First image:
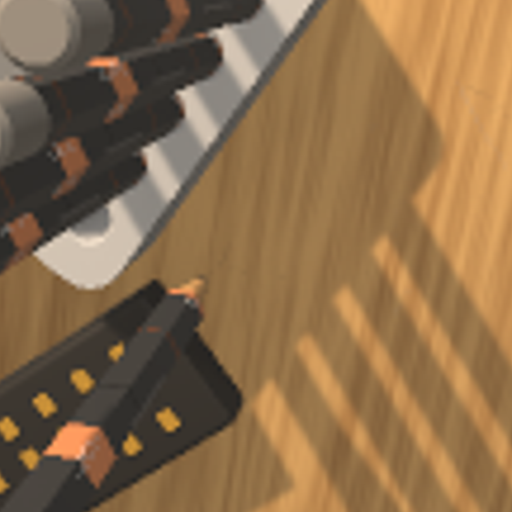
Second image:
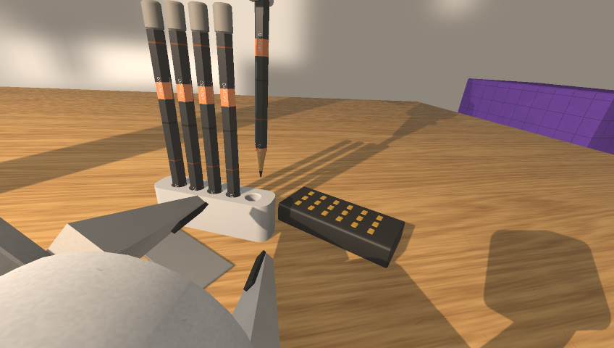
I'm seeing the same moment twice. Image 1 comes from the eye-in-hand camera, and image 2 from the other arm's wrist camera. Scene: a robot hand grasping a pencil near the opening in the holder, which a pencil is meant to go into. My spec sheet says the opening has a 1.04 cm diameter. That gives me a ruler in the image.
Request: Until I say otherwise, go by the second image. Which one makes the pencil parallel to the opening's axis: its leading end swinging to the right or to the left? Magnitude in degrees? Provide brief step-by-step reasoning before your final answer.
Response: Leading end at (260, 176)
50 mm back along its center line: (261, 114)
If it were straight, that would be at (260, 115)
The difference has a component of 1.2 px to the right
At about 1.38 px/mm, that's 1.2 / 1.38 = 0.9 mm
Its back end leans asin(0.9 / 50) = 1° that way, so its leading end points to the left
Answer: 1 deg right
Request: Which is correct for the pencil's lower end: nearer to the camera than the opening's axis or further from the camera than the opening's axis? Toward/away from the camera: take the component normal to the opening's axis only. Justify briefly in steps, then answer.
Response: The second image: leading end at (260, 176), opening at (253, 197)
The first image: leading end at (204, 278), opening at (86, 218)
Let g be the gap along the axis, d the offset away from the second image's camera, and s the offset to the right in the second image
s ≈ 6.1 mm
In the second image it looks 16.0 mm out along the axis: 0.87 g + 0.5 d - 0.01 s = 16.0
In the first image it looks -13.5 mm out along the axis: 0.38 g - 0.64 d + 0.67 s = -13.5
Solving: g = 2.0 mm, d = 28.7 mm
Answer: Further
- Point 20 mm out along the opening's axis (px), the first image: (55, 239)
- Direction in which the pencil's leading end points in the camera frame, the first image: [0.08, -0.30, 0.95]
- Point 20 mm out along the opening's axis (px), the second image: (252, 171)
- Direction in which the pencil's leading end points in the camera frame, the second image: [-0.08, 0.92, 0.38]
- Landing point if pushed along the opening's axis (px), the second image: (260, 179)
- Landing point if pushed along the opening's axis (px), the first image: (206, 275)
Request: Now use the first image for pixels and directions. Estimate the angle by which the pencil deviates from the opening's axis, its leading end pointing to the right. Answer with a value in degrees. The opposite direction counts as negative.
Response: -1
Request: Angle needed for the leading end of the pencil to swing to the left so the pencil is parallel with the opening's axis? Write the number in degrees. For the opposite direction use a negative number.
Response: -1
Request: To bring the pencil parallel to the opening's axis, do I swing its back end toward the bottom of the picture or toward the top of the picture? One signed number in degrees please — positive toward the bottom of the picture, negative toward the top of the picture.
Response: -1
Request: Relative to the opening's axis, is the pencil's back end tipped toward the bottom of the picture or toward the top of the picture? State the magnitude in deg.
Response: 1 deg down
